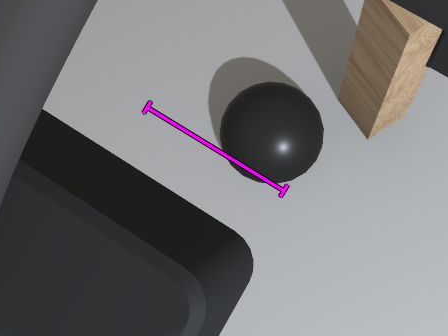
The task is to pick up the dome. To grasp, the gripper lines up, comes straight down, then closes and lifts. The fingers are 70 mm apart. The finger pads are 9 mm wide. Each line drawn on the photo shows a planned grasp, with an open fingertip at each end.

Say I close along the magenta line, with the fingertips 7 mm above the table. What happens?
A finger catches its edge, and pushes it aside.
